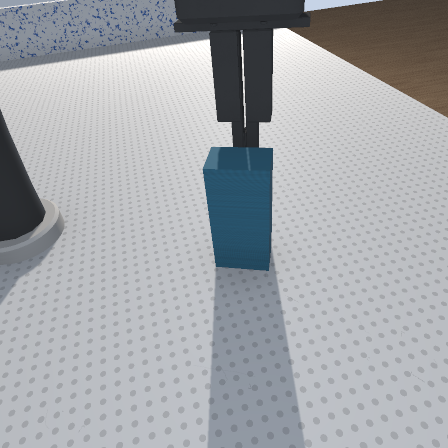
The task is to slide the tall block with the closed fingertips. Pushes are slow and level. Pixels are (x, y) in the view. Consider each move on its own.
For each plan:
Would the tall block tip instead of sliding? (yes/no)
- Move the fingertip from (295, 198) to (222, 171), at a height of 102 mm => yes
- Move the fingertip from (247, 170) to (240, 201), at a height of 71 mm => yes
